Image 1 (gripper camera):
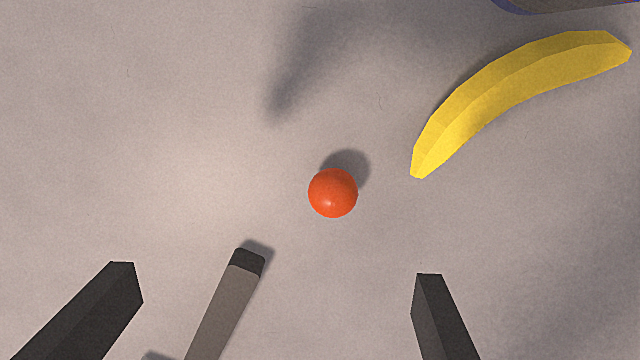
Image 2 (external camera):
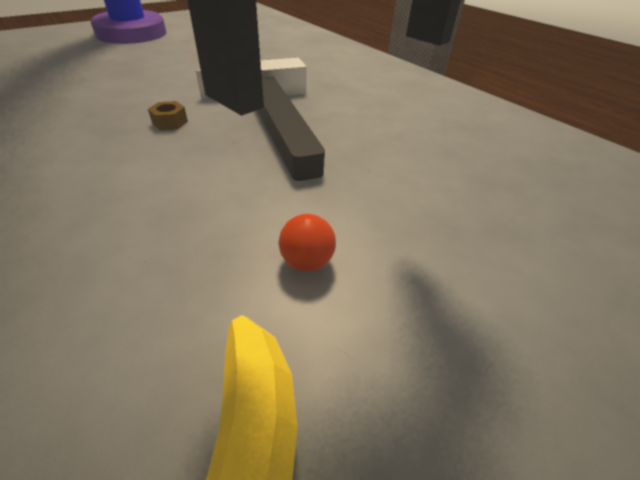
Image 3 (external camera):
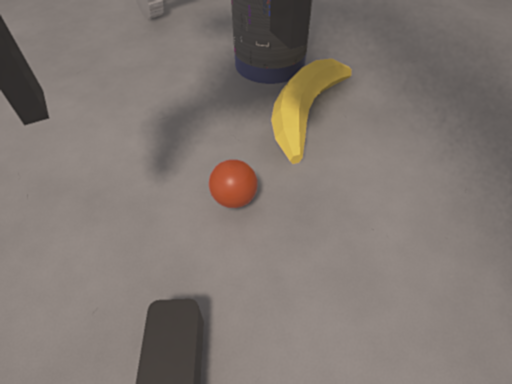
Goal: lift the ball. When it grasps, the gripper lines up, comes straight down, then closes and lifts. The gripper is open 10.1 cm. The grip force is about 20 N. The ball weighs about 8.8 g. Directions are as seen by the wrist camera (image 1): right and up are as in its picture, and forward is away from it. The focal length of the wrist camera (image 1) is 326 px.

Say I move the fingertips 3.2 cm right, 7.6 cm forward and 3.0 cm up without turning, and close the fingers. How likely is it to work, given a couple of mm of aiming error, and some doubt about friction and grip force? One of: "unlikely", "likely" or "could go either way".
likely

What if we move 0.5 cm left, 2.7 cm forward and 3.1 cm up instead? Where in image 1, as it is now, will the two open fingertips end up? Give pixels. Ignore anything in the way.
(162, 196) and (384, 203)

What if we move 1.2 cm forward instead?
(155, 273) and (404, 283)

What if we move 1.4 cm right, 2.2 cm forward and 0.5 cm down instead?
(197, 277) and (430, 287)

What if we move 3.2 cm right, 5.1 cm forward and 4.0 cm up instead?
(252, 175) and (445, 181)

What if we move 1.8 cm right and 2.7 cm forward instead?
(212, 263) and (436, 272)

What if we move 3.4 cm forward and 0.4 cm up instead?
(178, 251) and (392, 259)

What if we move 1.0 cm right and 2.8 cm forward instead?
(194, 262) and (416, 271)
